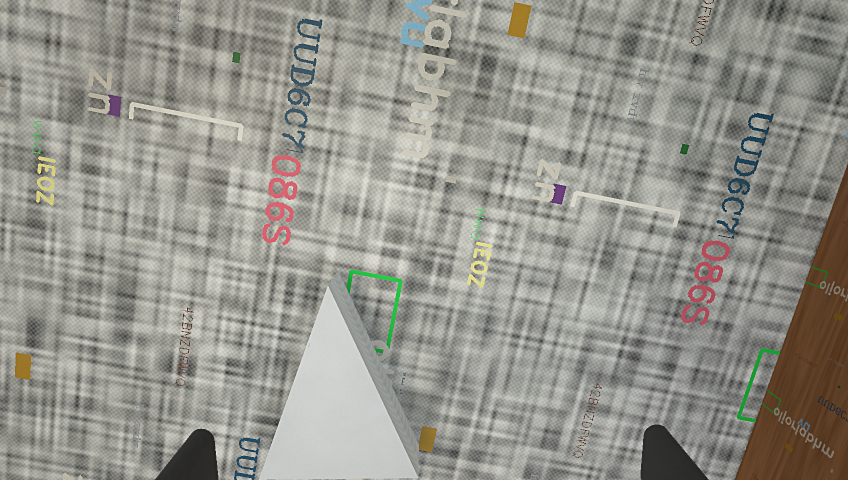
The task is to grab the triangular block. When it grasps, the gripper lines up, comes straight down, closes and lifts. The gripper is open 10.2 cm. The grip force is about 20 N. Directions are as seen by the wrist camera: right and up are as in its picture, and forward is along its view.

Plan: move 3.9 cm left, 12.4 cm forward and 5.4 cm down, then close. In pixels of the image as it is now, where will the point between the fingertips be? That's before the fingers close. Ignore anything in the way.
(347, 457)

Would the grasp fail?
No.
